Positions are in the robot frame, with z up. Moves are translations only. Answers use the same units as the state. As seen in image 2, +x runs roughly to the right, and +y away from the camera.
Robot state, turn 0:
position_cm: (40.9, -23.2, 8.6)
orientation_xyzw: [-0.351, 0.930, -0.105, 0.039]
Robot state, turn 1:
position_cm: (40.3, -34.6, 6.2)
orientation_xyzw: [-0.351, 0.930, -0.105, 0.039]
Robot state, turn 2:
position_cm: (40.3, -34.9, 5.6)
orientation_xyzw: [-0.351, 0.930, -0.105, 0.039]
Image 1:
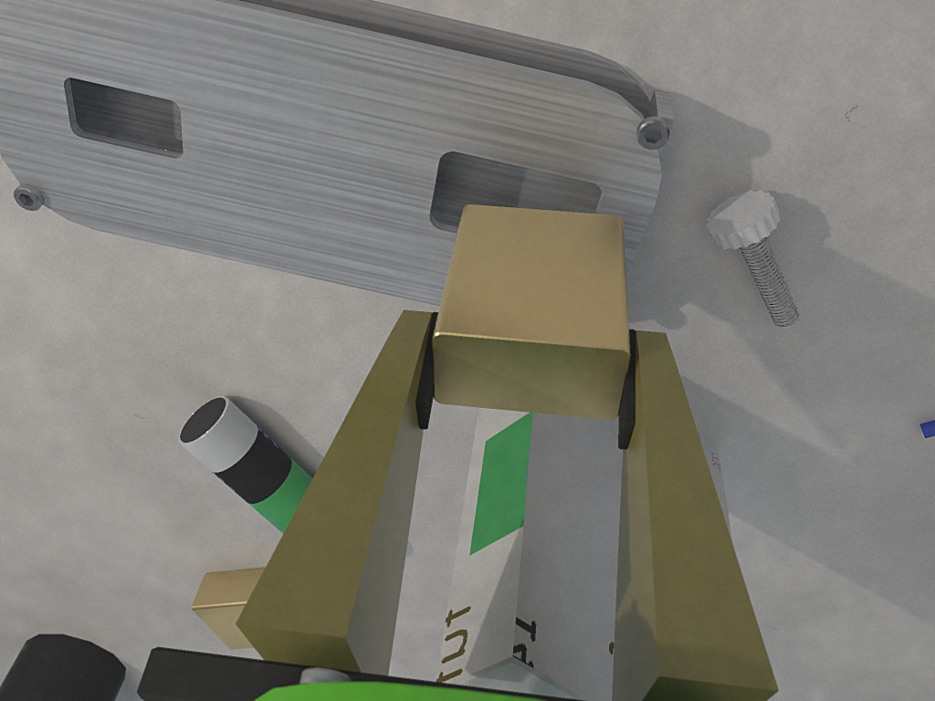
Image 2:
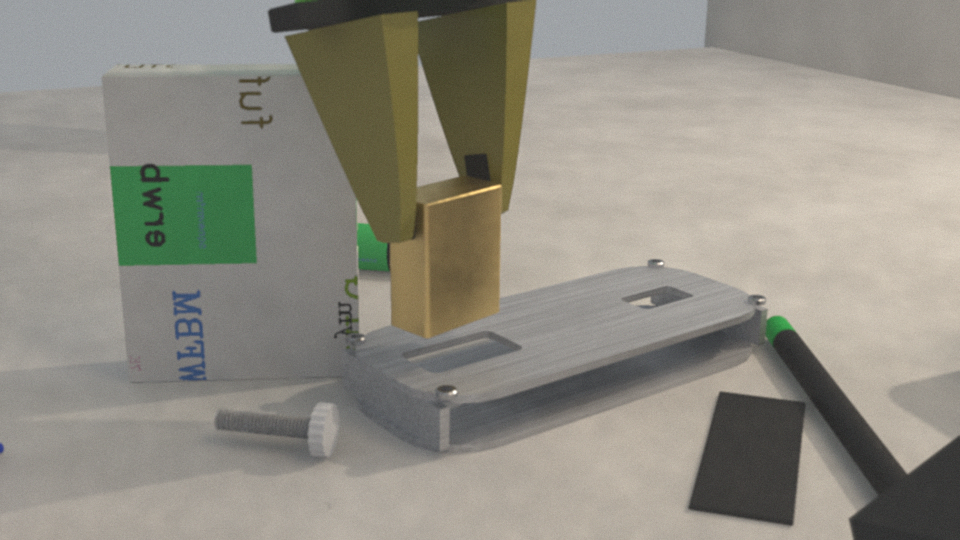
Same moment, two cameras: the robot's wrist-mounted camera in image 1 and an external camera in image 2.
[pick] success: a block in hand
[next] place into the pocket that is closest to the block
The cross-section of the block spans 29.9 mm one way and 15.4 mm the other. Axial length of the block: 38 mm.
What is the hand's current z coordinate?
5.6 cm
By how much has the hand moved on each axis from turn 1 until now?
(0.0, -0.3, -0.6)
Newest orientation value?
[-0.351, 0.930, -0.105, 0.039]
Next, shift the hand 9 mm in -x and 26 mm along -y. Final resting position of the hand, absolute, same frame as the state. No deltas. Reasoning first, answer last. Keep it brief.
Now at (40.3, -34.9, 5.6)
Move by (-0.9, -2.6, 0.0)
x: 40.3 - 0.9 = 39.4
y: -34.9 - 2.6 = -37.5
z: 5.6 + 0.0 = 5.6
=> (39.4, -37.5, 5.6)
